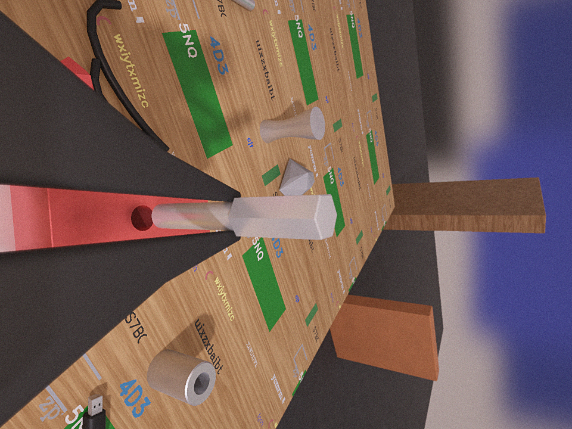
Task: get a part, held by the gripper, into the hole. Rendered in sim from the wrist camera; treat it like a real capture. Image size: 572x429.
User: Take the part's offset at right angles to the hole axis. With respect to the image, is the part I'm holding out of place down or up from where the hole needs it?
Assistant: up
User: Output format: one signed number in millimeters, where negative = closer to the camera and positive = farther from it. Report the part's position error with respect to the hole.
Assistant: 4.3
